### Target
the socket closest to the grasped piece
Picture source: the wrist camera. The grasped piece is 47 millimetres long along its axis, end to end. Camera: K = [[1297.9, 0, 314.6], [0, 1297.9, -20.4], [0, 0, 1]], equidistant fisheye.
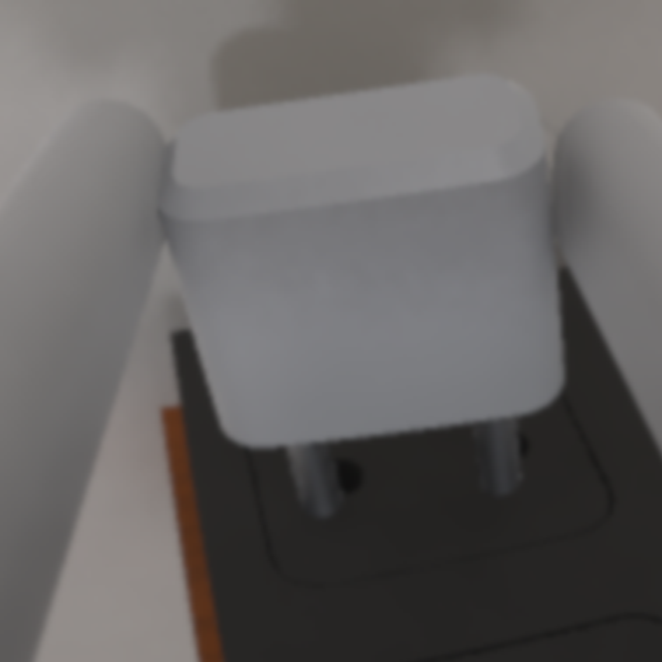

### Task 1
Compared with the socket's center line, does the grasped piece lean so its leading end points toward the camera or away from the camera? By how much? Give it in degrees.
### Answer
away, 1°
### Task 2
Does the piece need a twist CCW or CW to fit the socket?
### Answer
It needs an 11° twist CCW.
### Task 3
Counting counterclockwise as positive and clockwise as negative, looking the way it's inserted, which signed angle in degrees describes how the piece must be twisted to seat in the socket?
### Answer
11°
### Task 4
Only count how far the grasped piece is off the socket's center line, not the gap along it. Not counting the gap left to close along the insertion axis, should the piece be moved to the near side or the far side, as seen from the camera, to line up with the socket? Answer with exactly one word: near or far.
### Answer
far
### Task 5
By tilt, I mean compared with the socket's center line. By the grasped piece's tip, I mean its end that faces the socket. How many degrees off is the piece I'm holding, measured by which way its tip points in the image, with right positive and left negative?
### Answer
7°
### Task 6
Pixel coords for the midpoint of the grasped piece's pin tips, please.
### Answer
(411, 494)
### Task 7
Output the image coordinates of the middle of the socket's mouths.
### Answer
(422, 462)
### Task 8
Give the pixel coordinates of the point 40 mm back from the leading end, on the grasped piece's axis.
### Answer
(356, 197)
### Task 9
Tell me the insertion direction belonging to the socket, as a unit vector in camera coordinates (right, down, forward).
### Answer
[0.05, 0.90, 0.43]
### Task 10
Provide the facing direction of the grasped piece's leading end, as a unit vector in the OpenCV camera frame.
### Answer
[0.16, 0.88, 0.44]
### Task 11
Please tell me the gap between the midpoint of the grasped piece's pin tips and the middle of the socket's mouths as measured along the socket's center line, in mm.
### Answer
2.4 mm
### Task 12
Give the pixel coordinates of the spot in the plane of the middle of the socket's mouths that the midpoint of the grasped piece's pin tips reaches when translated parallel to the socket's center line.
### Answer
(411, 509)
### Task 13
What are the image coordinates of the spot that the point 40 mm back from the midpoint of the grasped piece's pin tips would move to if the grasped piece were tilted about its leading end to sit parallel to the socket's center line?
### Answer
(411, 189)
